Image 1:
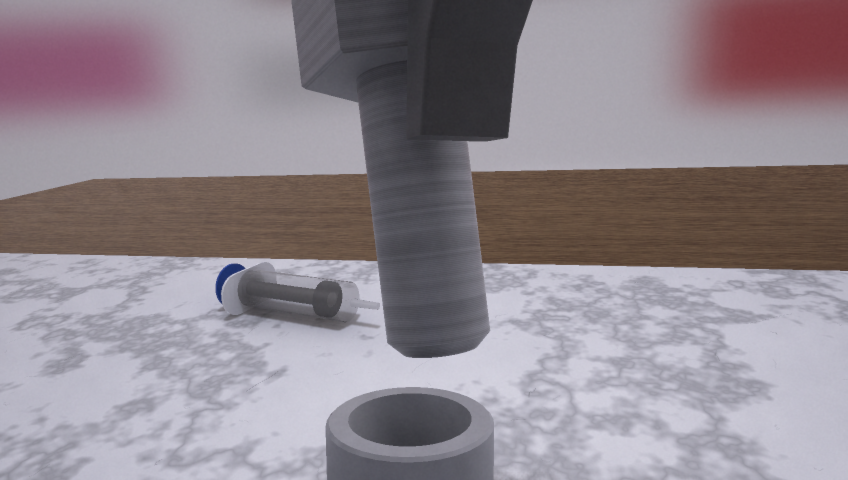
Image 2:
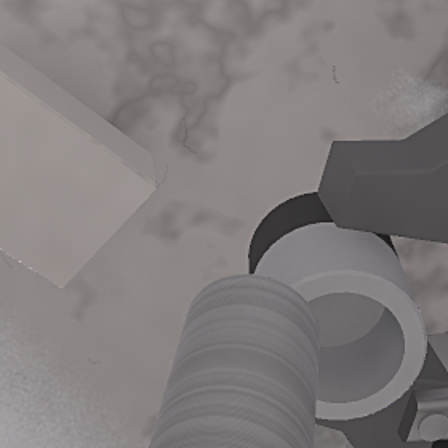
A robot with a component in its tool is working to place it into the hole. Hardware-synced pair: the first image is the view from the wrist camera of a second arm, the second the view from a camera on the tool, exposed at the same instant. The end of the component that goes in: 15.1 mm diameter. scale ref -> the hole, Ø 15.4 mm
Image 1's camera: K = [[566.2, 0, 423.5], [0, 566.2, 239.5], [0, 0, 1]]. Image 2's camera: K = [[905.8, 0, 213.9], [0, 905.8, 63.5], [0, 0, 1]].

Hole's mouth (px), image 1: (410, 417)
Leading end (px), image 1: (440, 349)
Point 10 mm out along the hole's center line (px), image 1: (409, 339)
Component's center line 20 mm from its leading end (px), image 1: (423, 212)
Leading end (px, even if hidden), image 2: (254, 320)
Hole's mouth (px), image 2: (341, 348)
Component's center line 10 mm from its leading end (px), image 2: (243, 380)
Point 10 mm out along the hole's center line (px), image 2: (353, 401)
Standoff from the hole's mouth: 5 mm
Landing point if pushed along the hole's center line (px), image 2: (252, 297)
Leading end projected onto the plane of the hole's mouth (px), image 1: (440, 381)

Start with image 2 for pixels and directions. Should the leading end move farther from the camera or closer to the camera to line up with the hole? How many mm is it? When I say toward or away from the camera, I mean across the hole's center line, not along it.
9 mm farther

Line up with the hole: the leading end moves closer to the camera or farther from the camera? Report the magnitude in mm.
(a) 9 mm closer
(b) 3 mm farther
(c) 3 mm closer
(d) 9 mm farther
d

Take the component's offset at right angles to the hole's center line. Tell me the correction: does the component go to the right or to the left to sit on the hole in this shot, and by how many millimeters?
To the right, 10 millimeters

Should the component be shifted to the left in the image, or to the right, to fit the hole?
It should be shifted to the right.

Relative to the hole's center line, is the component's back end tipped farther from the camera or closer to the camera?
Farther

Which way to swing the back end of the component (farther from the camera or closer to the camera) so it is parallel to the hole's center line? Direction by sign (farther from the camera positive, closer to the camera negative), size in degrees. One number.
-3

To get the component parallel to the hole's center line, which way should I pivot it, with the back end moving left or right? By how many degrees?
9 degrees right

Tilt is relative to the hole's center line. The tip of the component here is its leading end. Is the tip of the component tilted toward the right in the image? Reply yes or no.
yes
